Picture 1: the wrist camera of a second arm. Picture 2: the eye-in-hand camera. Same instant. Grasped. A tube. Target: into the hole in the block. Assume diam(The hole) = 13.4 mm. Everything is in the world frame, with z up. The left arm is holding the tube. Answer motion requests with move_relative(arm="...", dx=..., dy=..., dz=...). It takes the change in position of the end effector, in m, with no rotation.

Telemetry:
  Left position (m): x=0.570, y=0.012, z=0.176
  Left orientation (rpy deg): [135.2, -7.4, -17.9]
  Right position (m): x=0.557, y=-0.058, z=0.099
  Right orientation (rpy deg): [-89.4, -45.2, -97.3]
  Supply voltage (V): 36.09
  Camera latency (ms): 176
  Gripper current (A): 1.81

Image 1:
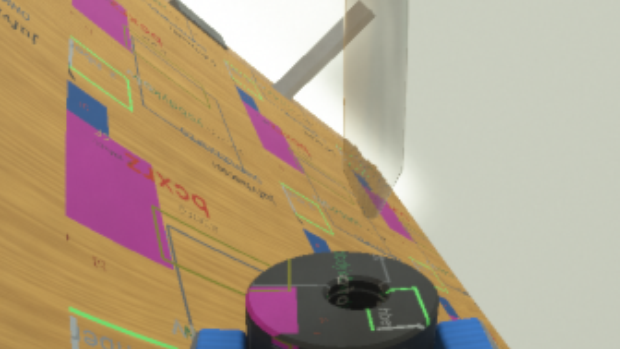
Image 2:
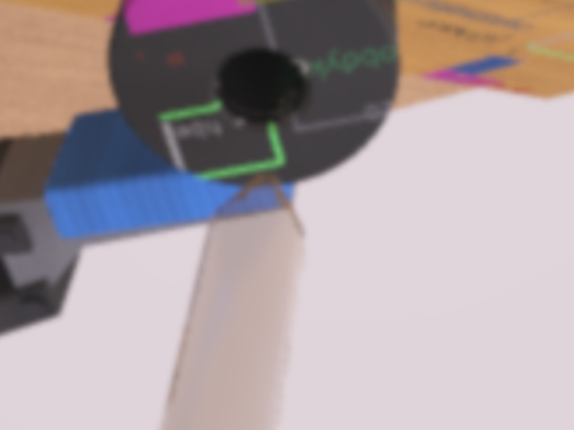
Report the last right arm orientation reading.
[-89.4, -45.2, -97.3]
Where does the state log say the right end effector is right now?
x=0.557, y=-0.058, z=0.099
